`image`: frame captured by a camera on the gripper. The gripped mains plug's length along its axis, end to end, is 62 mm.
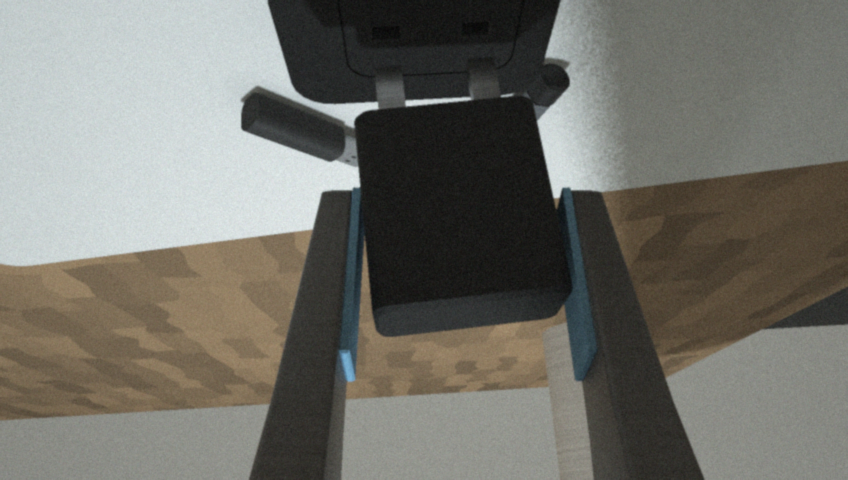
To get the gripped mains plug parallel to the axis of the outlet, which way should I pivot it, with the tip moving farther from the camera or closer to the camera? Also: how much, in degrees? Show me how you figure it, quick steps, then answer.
Tip at x=433, y=66
50 mm back along its center line: x=463, y=261
If it were straight, that would be at x=450, y=263
The difference has a component of 0.4 px closer to the camera
At about 1.61 px/mm, that's 0.4 / 1.61 = 0.2 mm
Its tail end leans asin(0.2 / 50) = 0° that way
=> 0°

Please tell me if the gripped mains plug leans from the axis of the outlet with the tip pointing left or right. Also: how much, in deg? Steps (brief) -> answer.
Tip at x=433, y=66
50 mm back along its center line: x=463, y=261
If it were straight, that would be at x=450, y=263
The difference has a component of 13.1 px right
At about 4.76 px/mm, that's 13.1 / 4.76 = 2.8 mm
Its tail end leans asin(2.8 / 50) = 3° that way, so its tip points left
=> 3° left
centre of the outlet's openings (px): x=431, y=32
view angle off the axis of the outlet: 51°
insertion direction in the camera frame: [-0.07, -0.93, 0.37]
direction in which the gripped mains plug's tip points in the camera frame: [-0.12, -0.92, 0.38]
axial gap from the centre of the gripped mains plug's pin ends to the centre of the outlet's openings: 9.8 mm
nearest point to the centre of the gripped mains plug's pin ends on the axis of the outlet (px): x=433, y=65
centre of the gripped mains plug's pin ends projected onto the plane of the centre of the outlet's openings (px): x=430, y=33
